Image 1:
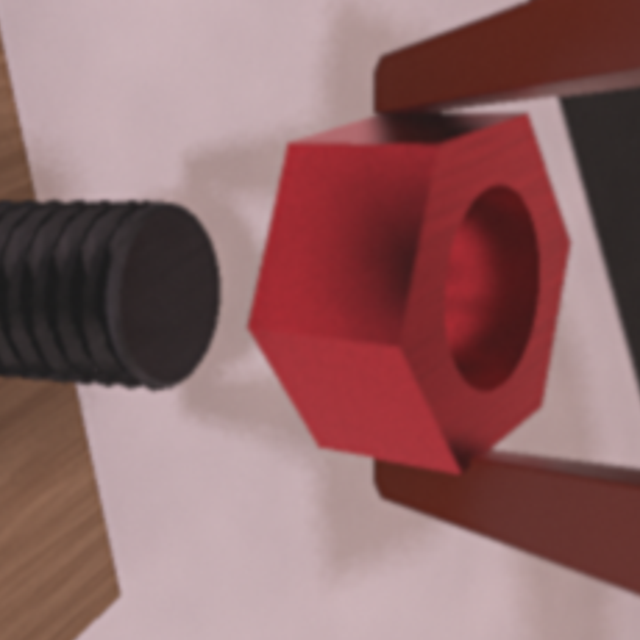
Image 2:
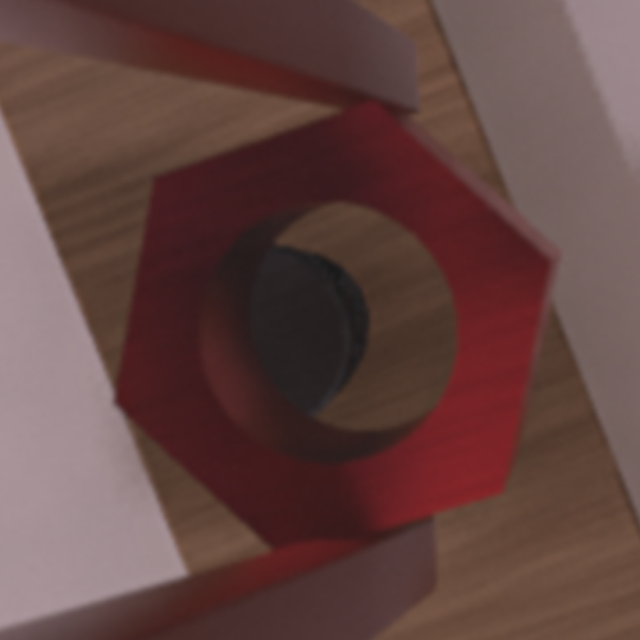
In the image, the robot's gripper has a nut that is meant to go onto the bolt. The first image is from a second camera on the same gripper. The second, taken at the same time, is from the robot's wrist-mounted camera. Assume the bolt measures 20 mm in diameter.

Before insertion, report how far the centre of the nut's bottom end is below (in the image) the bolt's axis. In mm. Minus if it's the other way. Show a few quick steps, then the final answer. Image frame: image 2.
Leading end at (363, 315), bolt at (252, 341)
Gap along the axis ≈ 14.5 mm
Pushed straight on, it lands at (370, 311)
Its miss has a component of 29.9 px toward the top of the picture
Scale that way ≈ 10.16 px/mm
Offset = 29.9 / 10.16 = 2.9 mm
Answer: -2.9
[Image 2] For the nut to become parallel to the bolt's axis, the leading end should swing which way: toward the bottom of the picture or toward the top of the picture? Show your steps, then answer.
Leading end at (363, 315)
10 mm back along its center line: (342, 325)
If it were straight, that would be at (357, 319)
The difference has a component of 6.5 px toward the bottom of the picture
At about 12.1 px/mm, that's 6.5 / 12.1 = 0.5 mm
Its rear end leans asin(0.5 / 10) = 3° that way, so its leading end points toward the top of the picture
Answer: Down
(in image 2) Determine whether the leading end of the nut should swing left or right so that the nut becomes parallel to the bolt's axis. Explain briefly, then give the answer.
Leading end at (363, 315)
10 mm back along its center line: (342, 325)
If it were straight, that would be at (357, 319)
The difference has a component of 14.5 px left
At about 12.09 px/mm, that's 14.5 / 12.09 = 1.2 mm
Its rear end leans asin(1.2 / 10) = 7° that way, so its leading end points right
Answer: Left
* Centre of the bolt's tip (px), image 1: (173, 295)
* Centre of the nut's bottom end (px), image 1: (351, 275)
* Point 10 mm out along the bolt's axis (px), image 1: (258, 299)
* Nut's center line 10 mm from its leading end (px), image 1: (433, 283)
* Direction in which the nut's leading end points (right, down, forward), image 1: [-0.84, -0.08, 0.54]
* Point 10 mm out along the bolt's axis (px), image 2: (239, 346)
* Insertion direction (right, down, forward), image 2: [0.03, -0.03, 1.00]
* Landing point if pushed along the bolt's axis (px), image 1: (234, 272)
